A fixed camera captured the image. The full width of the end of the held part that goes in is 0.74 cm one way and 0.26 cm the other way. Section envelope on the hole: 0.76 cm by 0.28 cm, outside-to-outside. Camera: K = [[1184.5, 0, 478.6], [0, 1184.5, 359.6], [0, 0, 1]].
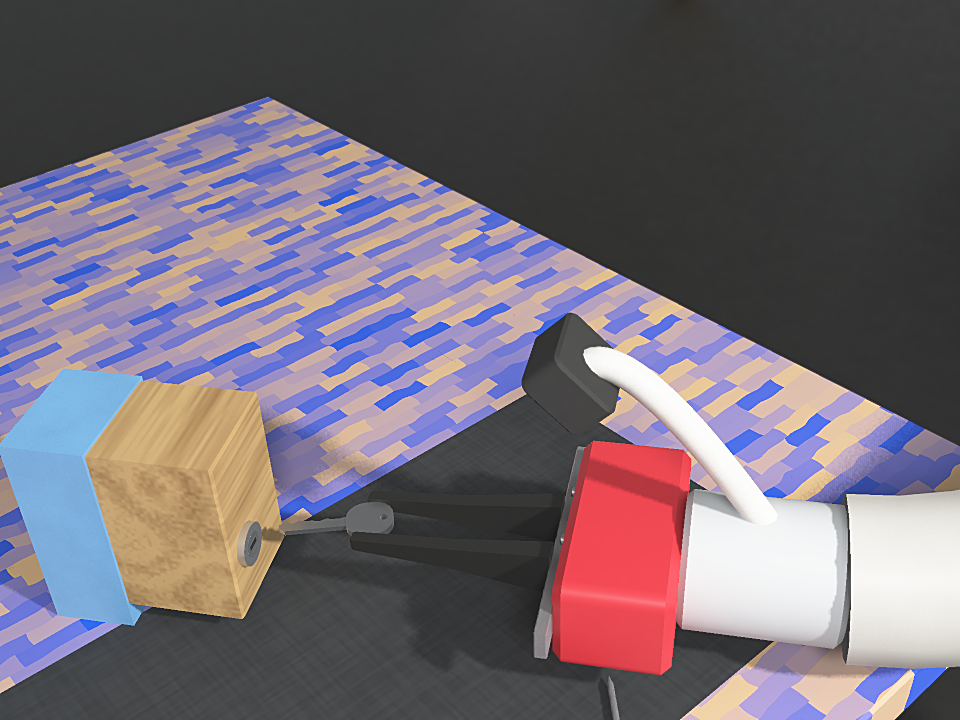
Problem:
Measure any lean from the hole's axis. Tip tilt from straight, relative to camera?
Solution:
9.7° toward the camera.

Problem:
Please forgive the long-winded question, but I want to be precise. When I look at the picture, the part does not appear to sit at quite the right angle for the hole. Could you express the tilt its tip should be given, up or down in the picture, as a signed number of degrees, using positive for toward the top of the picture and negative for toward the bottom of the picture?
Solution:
+12.1°

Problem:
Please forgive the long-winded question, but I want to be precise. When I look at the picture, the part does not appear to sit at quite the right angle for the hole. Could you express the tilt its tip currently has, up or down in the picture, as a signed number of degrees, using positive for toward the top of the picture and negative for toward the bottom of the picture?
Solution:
-12.1°

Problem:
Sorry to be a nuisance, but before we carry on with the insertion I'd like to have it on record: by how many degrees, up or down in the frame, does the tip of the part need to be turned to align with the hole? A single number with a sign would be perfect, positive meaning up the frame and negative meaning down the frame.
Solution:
+12.1°

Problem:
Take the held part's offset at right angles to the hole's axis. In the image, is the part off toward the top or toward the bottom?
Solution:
Top

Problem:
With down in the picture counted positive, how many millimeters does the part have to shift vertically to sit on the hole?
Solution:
9 mm

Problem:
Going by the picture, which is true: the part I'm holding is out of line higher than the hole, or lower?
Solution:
higher

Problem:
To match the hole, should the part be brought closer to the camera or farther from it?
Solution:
Closer

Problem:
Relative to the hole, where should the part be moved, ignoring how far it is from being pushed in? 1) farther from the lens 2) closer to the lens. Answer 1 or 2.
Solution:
2
